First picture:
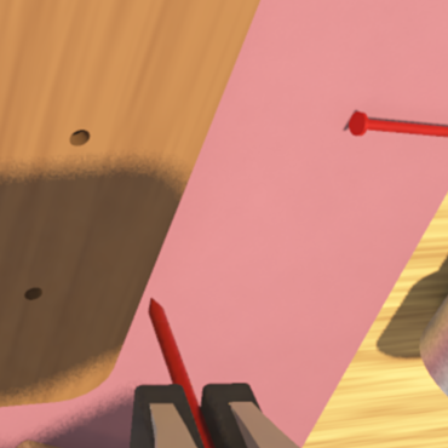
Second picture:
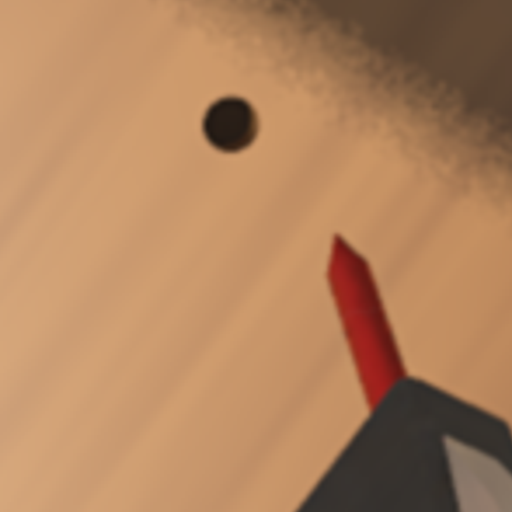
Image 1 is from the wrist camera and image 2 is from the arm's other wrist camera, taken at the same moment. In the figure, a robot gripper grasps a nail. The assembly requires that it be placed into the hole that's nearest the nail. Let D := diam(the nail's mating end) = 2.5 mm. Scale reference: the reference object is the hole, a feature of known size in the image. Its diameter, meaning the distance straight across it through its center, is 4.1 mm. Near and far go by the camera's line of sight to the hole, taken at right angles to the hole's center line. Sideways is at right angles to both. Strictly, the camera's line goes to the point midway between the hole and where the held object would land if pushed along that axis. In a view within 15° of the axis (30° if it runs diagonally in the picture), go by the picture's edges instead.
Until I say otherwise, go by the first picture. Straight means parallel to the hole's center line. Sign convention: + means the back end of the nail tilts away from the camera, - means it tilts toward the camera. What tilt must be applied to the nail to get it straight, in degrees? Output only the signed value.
+21
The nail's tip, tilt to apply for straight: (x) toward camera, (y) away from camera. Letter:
x
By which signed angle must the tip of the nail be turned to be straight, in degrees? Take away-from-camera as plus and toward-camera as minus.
-21°
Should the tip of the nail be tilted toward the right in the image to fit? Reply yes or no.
no
